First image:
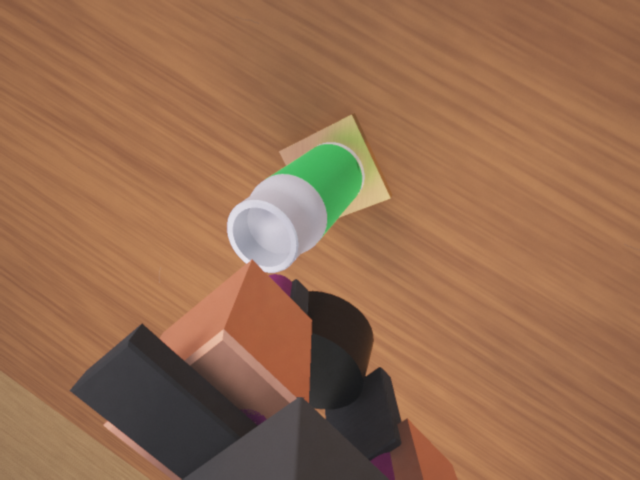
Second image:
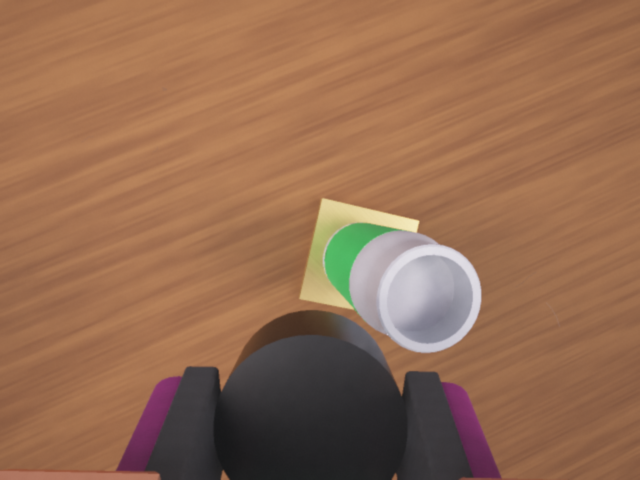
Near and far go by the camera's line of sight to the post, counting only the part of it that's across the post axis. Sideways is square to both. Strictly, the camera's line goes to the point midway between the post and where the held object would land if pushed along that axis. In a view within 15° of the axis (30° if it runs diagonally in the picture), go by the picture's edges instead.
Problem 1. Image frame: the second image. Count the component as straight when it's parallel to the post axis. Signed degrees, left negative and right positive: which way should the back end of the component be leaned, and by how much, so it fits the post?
+8°
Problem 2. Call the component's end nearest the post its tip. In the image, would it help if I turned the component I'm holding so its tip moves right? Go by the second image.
No
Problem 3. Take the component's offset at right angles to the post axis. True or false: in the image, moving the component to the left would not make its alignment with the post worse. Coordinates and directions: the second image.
False
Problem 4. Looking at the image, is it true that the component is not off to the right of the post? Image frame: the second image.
Yes
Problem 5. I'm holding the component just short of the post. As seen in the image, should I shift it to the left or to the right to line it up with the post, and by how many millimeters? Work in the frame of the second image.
To the right, 36 mm
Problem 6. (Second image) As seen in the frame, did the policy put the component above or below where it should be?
Below
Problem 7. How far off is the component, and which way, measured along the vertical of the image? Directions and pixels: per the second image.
13 mm toward the bottom
